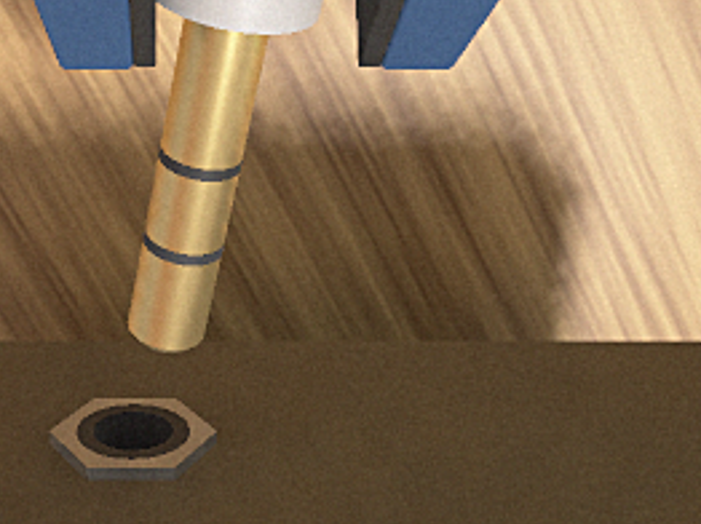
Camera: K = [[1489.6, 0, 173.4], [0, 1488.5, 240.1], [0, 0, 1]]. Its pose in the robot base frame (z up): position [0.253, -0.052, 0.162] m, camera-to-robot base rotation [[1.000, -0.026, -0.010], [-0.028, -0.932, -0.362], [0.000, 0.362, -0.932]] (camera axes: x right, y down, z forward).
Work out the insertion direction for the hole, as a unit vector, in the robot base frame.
[-0.03, -1.00, 0.00]
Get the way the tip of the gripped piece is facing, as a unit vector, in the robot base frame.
[-0.19, -0.97, -0.16]
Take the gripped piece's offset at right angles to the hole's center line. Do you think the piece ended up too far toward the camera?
Yes
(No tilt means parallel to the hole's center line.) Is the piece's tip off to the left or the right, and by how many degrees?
The left, 9°
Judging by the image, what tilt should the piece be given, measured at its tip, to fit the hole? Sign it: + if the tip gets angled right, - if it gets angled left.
9°
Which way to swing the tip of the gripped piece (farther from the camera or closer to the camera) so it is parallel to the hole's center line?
Closer
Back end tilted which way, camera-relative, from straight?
Toward the camera.
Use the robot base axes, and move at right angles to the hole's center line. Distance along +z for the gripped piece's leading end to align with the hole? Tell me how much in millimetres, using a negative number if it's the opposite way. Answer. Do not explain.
-3
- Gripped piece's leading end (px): [164, 337]
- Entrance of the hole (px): [133, 430]
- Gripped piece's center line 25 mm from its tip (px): [219, 60]
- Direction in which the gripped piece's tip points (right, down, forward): [-0.17, 0.85, 0.50]
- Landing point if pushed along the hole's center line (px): [164, 448]
